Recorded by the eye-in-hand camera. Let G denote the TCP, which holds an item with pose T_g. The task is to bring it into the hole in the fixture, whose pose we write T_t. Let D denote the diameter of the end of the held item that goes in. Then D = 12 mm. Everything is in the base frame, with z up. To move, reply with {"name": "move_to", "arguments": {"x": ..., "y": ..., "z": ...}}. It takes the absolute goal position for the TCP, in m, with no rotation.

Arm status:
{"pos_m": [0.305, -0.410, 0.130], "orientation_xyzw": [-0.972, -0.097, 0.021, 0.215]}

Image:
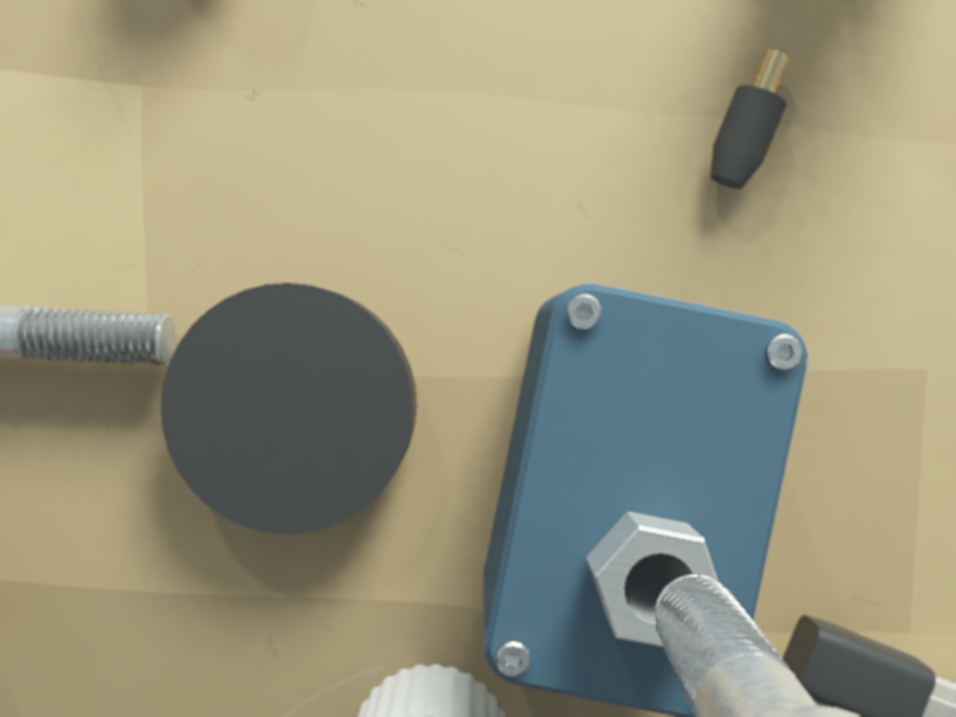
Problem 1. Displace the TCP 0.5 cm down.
{"name": "move_to", "arguments": {"x": 0.305, "y": -0.410, "z": 0.125}}
